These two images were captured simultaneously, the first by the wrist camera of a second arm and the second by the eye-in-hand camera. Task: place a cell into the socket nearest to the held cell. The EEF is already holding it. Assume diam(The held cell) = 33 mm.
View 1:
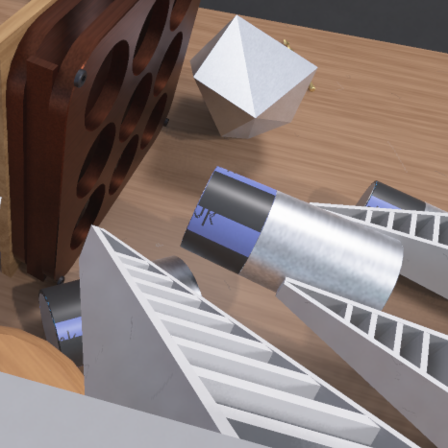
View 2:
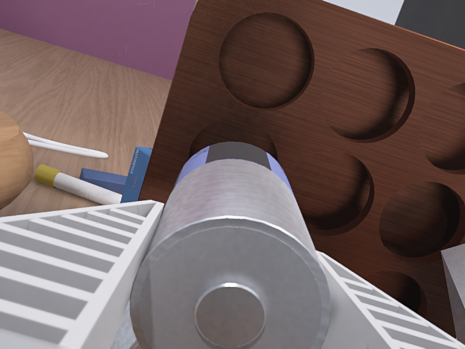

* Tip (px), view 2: (232,198)
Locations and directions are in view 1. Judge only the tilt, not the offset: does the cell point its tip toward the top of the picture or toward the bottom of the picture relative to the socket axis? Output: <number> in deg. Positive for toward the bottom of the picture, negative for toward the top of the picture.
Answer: 0
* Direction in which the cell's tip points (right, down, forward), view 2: [0.00, -0.26, 0.97]
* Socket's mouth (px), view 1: (96,160)
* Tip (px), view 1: (198,206)
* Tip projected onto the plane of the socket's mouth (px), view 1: (96,160)
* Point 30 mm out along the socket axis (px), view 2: (232,186)
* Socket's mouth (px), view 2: (232,163)
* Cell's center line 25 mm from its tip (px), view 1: (266,236)
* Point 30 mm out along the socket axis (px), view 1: (167,192)
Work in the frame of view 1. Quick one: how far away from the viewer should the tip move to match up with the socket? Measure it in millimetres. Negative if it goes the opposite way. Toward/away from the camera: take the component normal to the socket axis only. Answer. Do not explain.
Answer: 0.0
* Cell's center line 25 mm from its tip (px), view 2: (231,231)
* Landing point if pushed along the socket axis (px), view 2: (232,163)
